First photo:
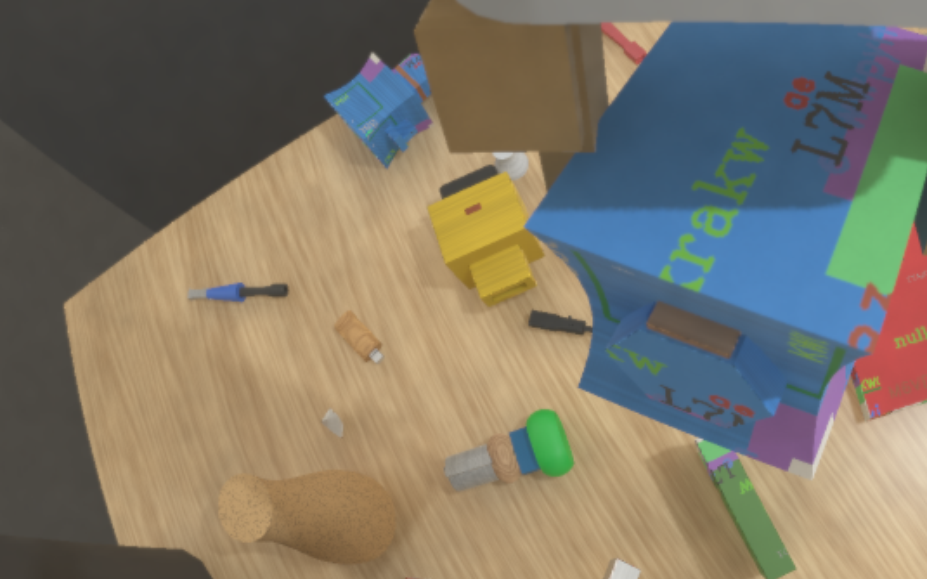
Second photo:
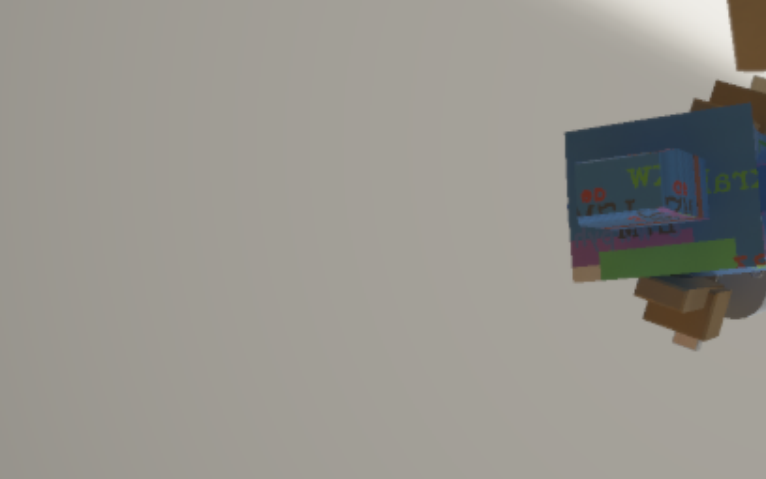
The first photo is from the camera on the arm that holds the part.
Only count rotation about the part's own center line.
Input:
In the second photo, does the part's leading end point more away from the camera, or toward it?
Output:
Toward
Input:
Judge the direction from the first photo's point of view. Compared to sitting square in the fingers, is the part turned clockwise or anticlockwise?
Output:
Clockwise
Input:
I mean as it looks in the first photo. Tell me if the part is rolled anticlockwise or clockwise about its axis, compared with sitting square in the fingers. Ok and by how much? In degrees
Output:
Clockwise, 23°
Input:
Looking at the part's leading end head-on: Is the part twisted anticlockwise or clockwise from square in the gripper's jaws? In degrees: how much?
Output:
Anticlockwise, 23°
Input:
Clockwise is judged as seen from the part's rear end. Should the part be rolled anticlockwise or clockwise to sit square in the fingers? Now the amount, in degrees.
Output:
Anticlockwise, 23°
